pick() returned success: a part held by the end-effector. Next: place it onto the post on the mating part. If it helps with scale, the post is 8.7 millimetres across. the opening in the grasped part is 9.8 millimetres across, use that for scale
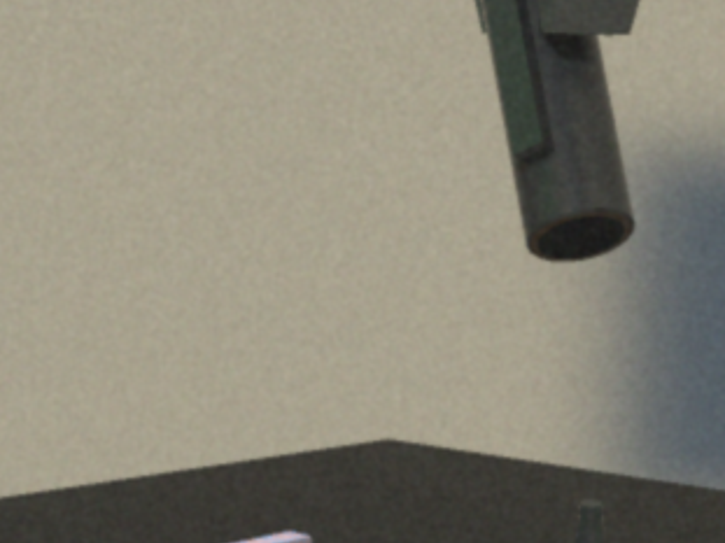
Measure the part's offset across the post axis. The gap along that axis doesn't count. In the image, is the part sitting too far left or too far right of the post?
Left
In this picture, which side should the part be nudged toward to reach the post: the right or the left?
It should be nudged toward the right.
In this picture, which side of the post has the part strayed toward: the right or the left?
It has strayed toward the left.
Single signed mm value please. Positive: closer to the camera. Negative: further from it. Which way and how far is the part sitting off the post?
1.4
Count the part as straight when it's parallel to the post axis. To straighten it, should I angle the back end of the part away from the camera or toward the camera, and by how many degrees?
Toward the camera, 32.5 degrees
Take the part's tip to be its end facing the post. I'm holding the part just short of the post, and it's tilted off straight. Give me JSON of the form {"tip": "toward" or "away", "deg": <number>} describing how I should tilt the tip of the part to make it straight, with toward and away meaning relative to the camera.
{"tip": "away", "deg": 32.5}
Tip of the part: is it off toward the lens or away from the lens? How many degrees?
Toward the lens, 32.5°
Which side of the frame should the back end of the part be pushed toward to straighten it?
Right
